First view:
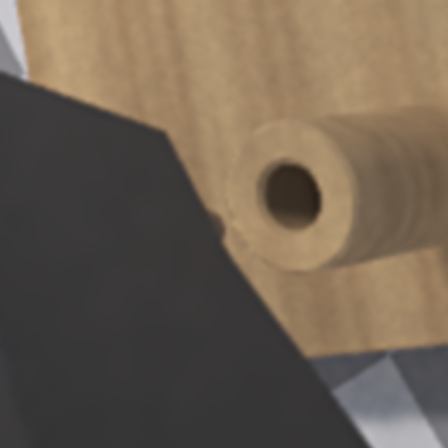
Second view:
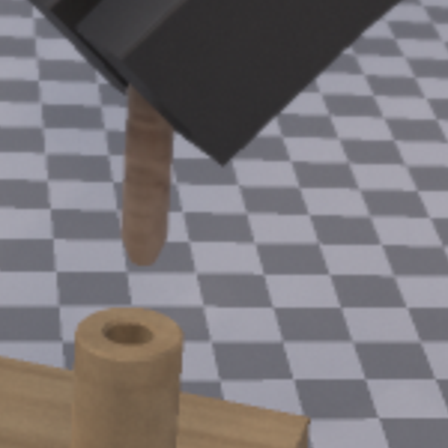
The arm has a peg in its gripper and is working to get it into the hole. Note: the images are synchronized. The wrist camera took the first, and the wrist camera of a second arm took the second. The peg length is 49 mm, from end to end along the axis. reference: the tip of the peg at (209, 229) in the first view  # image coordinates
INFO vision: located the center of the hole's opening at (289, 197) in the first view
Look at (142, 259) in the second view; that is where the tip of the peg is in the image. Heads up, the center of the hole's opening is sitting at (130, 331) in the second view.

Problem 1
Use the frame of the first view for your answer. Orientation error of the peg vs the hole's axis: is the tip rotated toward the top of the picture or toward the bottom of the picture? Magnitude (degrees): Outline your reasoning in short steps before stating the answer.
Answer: Tip at (209, 229)
10 mm back along its center line: (131, 243)
If it were straight, that would be at (131, 243)
The difference has a component of 0.0 px toward the top of the picture
At about 14.65 px/mm, that's 0.0 / 14.65 = 0.0 mm
Its rear end leans asin(0.0 / 10) = 0° that way
Answer: 0°
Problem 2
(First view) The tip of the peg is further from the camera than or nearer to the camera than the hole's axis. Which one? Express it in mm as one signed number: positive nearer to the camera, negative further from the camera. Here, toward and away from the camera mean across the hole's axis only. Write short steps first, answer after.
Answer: The first view: tip at (209, 229), hole at (289, 197)
The second view: tip at (142, 259), hole at (130, 331)
Let g be the gap along the axis, d the offset away from the first view's camera, and s the offset downward in the first view
s ≈ 1.3 mm
In the first view it looks 6.3 mm out along the axis: 0.53 g + 0.85 d - 0.01 s = 6.3
In the second view it looks 7.8 mm out along the axis: 0.86 g - 0.49 d - 0.13 s = 7.8
Solving: g = 10.0 mm, d = 1.2 mm
Answer: -1.2
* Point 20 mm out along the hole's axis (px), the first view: (141, 222)
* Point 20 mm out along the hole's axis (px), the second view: (138, 169)
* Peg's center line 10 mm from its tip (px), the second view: (147, 176)
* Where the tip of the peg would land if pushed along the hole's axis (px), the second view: (138, 338)
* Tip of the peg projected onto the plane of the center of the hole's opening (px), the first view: (280, 216)
